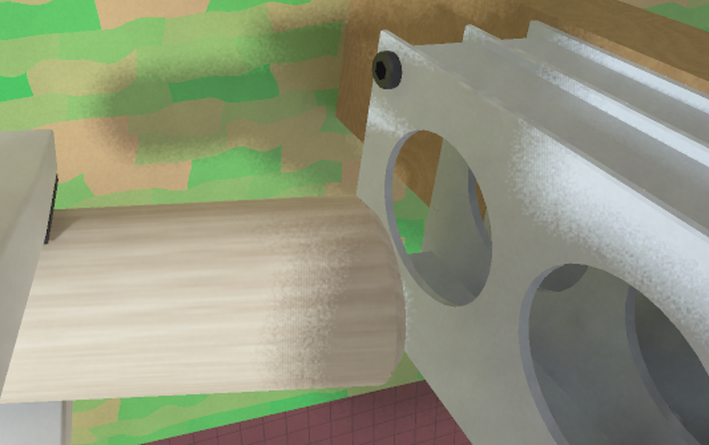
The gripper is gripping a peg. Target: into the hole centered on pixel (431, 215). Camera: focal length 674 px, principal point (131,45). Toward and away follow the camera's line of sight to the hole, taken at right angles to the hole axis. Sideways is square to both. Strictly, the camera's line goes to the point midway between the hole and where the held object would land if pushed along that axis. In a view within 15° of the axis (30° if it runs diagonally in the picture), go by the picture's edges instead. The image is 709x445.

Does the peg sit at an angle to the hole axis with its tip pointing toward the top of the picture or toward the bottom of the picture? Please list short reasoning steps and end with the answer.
Tip at (375,284)
30 mm back along its center line: (165,295)
If it were straight, that would be at (171,312)
The difference has a component of 17.0 px toward the top of the picture
At about 7.75 px/mm, that's 17.0 / 7.75 = 2.2 mm
Its back end leans asin(2.2 / 30) = 4° that way, so its tip points toward the bottom of the picture
=> Down
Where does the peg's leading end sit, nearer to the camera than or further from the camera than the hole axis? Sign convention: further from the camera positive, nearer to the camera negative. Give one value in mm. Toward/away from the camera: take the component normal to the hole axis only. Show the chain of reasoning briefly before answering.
Tip at (375,284), hole at (431,215)
Gap along the axis ≈ 17.9 mm
Pushed straight in, it lands at (487,269)
Its miss has a component of 40.0 px nearer to the camera
Scale that way ≈ 3.85 px/mm
Offset = 40.0 / 3.85 = 10.4 mm
=> -10.4
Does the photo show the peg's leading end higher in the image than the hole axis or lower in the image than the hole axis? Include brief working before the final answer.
Tip at (375,284), hole at (431,215)
Gap along the axis ≈ 17.9 mm
Pushed straight in, it lands at (487,269)
Its miss has a component of 60.7 px toward the bottom of the picture
Scale that way ≈ 6.84 px/mm
Offset = 60.7 / 6.84 = 8.9 mm
=> Lower
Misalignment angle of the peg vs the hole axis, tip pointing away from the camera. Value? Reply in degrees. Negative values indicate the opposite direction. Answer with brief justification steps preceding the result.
If it were straight, the peg would be seen about 63° from end-on
It's seen about 73° from end-on
Its back end leans 73 - 63 = 10° further from the camera, so its tip points nearer to the camera
=> -10
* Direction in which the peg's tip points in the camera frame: [1.00, -0.05, -0.01]
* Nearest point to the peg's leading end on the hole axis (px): (331,227)
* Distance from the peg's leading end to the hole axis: 13.7 mm
